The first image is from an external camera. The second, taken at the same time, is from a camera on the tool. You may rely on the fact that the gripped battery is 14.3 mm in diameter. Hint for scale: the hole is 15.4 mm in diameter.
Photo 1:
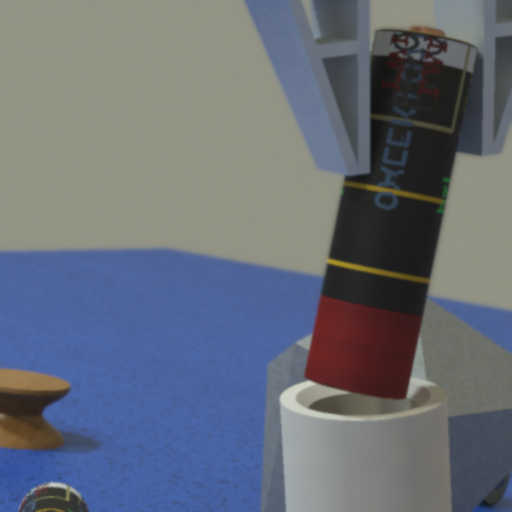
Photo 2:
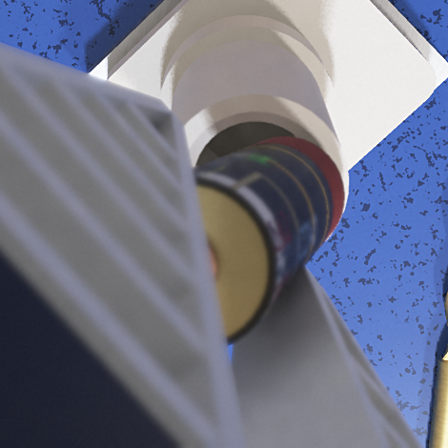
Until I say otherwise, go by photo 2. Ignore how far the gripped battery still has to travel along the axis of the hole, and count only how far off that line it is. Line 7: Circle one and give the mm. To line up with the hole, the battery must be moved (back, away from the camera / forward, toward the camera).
Forward, toward the camera, 1 mm
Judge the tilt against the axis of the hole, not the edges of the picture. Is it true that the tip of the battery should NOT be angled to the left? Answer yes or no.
no
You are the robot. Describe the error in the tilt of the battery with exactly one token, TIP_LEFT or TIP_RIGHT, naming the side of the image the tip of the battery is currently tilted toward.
TIP_RIGHT
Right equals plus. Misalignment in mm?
4 mm
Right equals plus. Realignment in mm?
-4 mm
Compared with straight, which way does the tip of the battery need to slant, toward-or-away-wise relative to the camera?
Toward the camera
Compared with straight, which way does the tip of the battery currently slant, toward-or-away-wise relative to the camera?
Away from the camera
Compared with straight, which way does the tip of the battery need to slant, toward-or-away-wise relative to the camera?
Toward the camera
